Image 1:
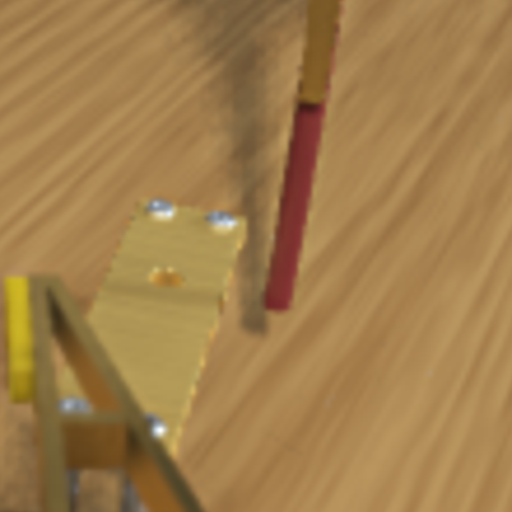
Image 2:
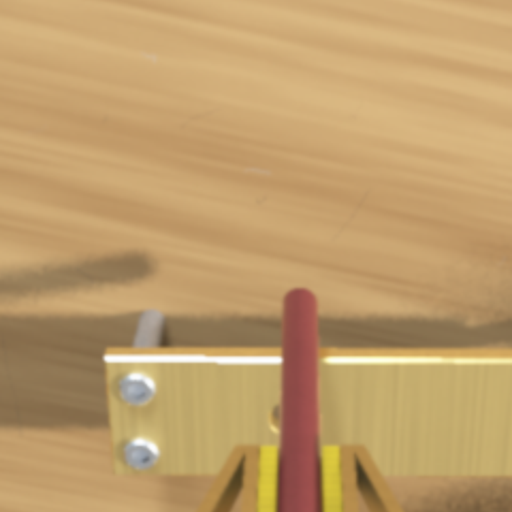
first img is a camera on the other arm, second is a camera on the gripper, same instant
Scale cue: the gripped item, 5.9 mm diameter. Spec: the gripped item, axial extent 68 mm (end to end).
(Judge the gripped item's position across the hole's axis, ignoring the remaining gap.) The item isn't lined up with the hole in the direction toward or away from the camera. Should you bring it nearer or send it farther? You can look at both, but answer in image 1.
Farther

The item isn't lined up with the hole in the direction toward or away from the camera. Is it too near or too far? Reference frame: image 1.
Too near

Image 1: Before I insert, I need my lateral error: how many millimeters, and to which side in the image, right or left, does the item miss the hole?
22.7 mm, right

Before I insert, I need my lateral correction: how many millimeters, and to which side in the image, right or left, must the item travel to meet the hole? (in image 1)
22.7 mm, left

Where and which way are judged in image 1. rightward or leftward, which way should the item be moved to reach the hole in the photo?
leftward
